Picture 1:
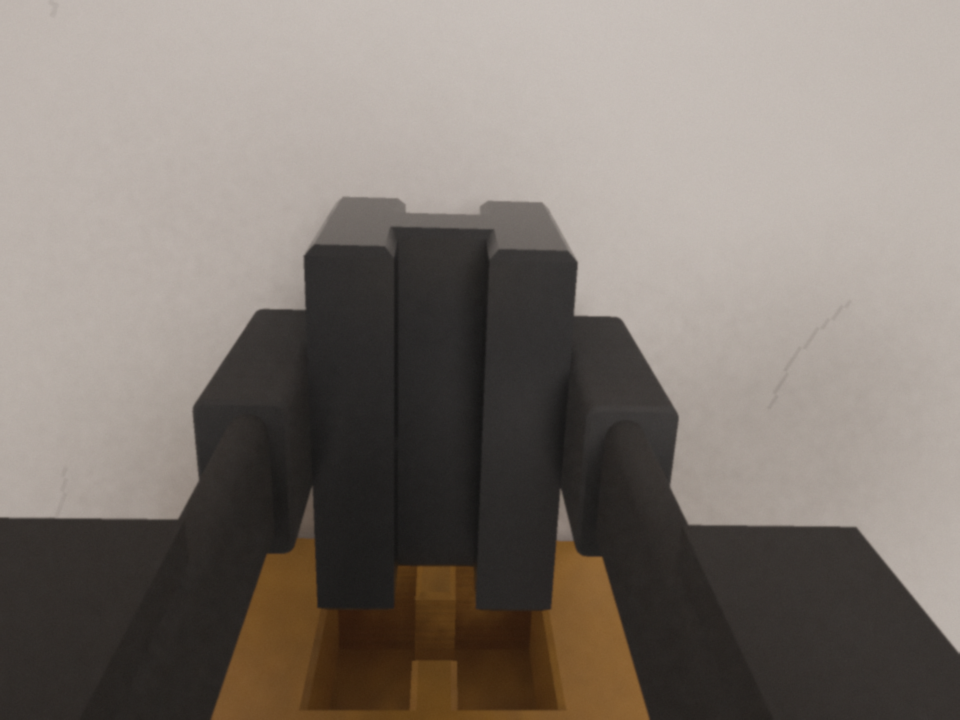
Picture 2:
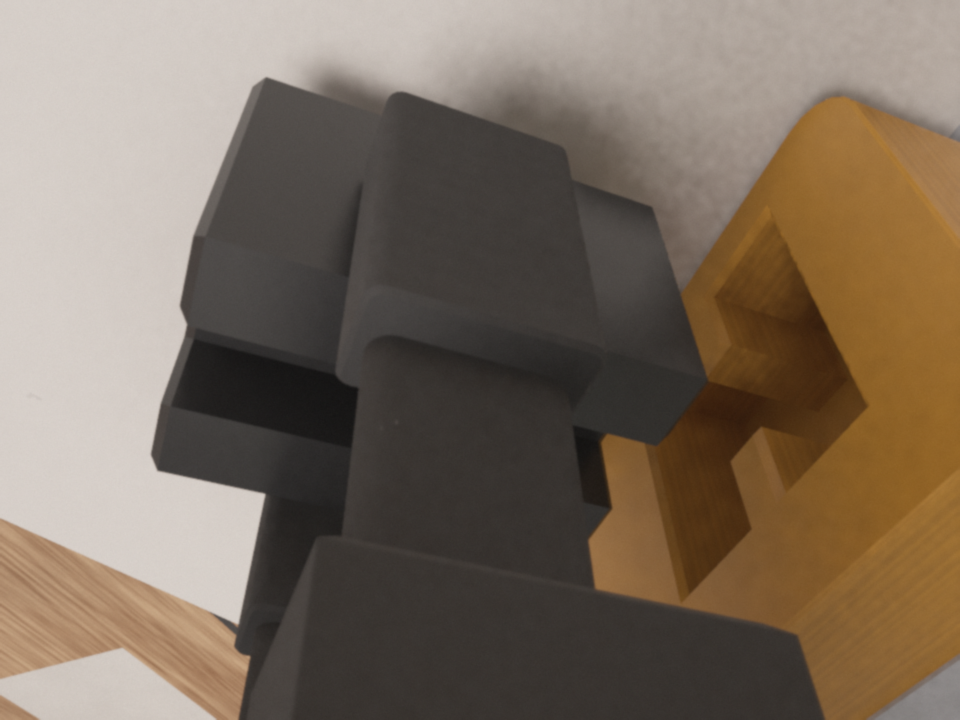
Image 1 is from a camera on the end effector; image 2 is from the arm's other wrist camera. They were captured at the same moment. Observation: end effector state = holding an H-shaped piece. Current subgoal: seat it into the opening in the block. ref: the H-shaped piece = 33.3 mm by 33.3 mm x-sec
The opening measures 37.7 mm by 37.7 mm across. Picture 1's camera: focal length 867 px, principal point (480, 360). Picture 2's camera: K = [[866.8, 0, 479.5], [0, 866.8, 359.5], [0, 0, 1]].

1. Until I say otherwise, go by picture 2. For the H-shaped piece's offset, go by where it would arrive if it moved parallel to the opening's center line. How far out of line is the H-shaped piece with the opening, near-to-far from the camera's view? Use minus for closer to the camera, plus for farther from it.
-1.6 mm

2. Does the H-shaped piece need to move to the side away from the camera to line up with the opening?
Yes

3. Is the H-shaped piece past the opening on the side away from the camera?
No

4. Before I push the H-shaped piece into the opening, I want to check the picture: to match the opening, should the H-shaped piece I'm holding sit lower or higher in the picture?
higher

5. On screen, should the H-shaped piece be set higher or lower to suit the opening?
higher

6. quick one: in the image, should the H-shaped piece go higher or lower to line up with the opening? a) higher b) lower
a
